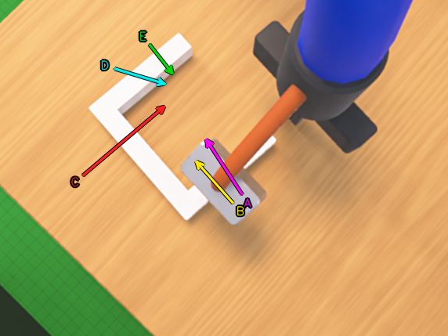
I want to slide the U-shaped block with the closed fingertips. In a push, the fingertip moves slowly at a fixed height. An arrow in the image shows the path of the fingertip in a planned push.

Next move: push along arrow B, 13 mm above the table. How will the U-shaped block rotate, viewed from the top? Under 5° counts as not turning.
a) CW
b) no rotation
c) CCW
b
